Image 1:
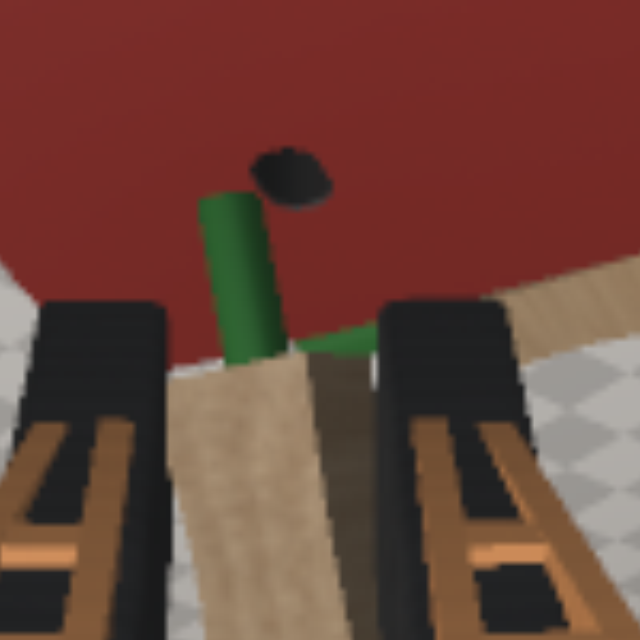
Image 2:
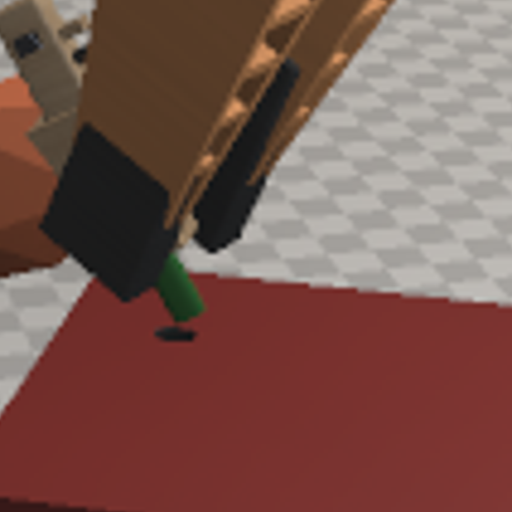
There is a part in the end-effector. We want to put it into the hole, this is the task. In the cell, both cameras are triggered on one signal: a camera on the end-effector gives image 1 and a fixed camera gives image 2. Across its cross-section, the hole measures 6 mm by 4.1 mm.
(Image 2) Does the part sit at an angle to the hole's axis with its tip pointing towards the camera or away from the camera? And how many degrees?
9 degrees towards
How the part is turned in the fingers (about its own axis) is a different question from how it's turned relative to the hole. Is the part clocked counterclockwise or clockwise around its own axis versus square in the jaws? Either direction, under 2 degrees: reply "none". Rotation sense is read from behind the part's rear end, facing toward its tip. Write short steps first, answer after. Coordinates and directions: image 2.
Across its tip, its midline runs from (175, 322) to (205, 309)
Square in the fingers, that would run from (178, 319) to (203, 312)
So it's rolled about 20° counterclockwise
Answer: counterclockwise
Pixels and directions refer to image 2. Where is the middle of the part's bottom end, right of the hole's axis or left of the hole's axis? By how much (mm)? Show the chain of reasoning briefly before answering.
Tip at (190, 315), hole at (175, 334)
Gap along the axis ≈ 1.4 mm
Pushed straight in, it lands at (190, 324)
Its miss has a component of 15.5 px right
Scale that way ≈ 6.83 px/mm
Offset = 15.5 / 6.83 = 2.3 mm
Answer: 2.3 mm right
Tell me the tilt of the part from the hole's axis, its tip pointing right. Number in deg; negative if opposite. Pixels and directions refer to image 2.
+28
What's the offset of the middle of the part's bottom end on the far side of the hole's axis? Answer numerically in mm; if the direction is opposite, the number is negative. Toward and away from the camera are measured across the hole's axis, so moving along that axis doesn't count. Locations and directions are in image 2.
+3.2
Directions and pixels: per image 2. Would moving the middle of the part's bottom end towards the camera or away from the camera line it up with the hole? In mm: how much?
3.2 mm towards
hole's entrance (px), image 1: (291, 179)
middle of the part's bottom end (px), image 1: (229, 198)
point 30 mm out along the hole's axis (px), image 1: (295, 607)
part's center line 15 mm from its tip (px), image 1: (271, 433)
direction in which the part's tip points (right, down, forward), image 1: [-0.17, -0.93, 0.33]
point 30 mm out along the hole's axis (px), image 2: (174, 141)
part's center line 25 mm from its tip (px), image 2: (108, 168)
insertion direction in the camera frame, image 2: [0.00, 0.93, 0.36]
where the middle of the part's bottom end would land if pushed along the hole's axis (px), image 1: (229, 181)
